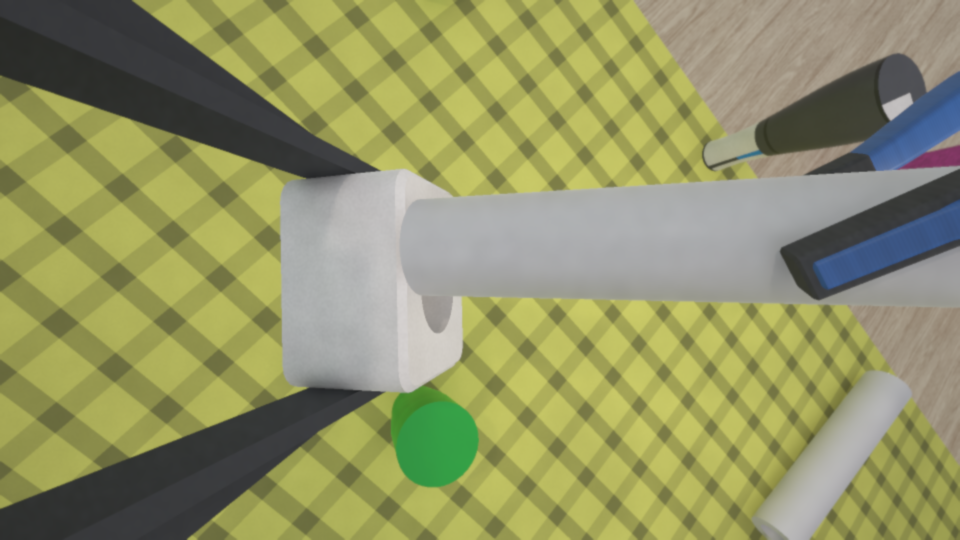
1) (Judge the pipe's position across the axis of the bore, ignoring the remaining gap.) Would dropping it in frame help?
Yes
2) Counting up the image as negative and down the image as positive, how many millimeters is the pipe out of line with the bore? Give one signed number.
-11 mm
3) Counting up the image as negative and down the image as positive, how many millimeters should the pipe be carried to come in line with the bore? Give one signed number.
+11 mm
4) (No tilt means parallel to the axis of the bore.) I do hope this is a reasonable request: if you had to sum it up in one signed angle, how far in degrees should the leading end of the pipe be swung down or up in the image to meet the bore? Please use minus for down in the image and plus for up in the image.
-2°
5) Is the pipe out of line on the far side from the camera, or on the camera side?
On the camera side, 12 mm.
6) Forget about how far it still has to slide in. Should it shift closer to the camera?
No
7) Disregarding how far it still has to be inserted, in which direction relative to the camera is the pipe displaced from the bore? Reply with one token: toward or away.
toward
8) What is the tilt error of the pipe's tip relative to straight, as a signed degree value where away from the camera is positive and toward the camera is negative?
+4°
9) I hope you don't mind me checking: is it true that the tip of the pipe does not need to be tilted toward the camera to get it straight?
No
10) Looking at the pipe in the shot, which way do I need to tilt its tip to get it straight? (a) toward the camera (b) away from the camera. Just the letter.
a
